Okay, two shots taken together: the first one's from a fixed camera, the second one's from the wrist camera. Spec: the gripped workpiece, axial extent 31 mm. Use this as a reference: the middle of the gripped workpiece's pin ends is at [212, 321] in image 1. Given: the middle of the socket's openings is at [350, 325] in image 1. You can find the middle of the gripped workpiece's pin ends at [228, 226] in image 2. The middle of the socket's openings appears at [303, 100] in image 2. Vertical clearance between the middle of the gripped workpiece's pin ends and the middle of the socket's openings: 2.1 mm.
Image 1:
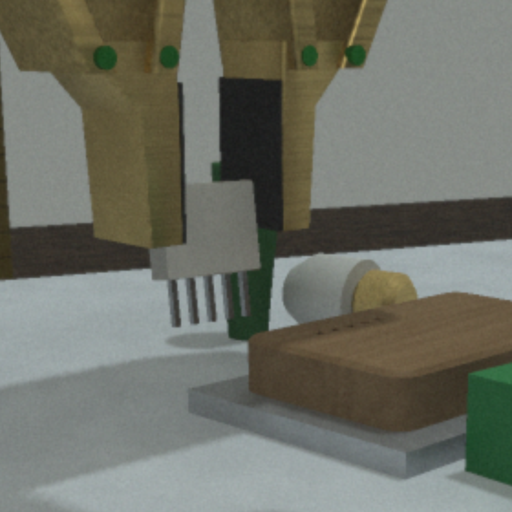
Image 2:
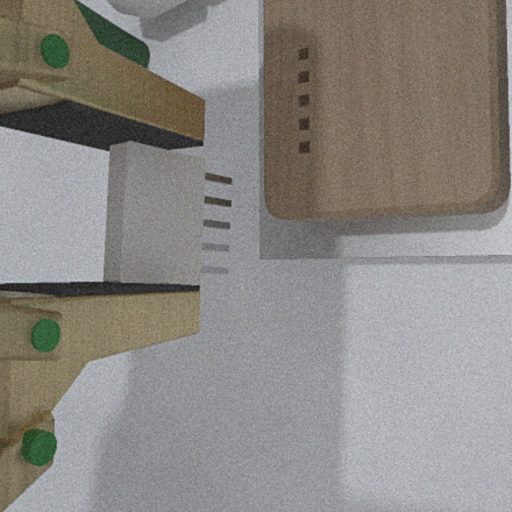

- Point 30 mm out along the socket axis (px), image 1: [351, 195]
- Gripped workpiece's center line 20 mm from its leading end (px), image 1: [203, 233]
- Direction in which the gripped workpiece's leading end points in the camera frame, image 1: [0.09, 0.99, 0.14]
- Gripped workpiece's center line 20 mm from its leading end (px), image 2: [160, 217]
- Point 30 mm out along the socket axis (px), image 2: [223, 58]
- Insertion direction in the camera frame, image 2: [0.56, 0.04, 0.82]
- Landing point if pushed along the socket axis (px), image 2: [233, 226]
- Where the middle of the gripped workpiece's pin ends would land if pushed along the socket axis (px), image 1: [212, 330]
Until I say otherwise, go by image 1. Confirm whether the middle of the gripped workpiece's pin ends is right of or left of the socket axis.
Left
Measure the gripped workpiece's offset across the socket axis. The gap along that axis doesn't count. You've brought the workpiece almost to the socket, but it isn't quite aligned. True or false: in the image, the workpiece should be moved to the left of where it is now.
False
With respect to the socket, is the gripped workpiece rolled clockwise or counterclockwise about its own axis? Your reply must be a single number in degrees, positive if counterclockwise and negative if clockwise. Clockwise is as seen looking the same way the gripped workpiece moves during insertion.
-2
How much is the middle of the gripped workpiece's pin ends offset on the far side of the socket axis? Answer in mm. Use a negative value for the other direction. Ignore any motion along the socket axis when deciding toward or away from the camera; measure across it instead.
-5.2
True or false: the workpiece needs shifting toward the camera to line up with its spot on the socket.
False
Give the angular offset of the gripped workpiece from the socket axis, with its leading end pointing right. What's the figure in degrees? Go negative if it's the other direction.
+5
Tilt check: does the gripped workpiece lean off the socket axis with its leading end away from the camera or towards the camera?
Towards
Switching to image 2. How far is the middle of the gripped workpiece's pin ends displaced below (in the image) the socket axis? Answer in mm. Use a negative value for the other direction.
+30.9
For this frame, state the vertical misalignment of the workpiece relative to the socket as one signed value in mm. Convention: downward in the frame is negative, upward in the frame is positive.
-30.9 mm
